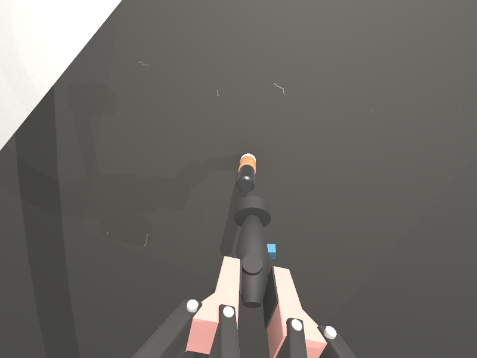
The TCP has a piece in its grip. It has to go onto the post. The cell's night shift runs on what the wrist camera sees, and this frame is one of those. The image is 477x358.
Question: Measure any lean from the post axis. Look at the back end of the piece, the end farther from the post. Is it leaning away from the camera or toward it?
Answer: Away

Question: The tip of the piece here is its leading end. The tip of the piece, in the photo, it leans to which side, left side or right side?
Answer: left

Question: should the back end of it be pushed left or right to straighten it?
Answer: left

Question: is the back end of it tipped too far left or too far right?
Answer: right

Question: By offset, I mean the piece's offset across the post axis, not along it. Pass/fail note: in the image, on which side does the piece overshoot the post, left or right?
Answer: Right

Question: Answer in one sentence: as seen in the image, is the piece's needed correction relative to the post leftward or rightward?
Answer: Its needed correction is leftward.

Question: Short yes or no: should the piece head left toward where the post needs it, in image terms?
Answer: Yes

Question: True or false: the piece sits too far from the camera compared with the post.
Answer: True

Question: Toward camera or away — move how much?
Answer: 3.3 mm toward the camera.

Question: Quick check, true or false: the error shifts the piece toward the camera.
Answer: False
